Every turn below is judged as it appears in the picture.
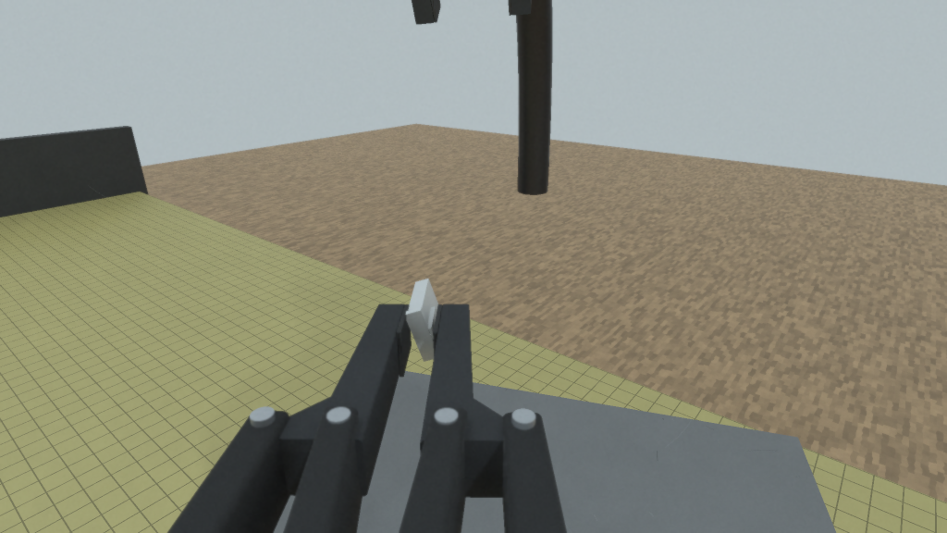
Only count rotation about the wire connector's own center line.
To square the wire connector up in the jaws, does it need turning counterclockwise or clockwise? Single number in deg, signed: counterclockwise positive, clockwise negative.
-17
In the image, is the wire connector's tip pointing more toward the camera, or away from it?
Away
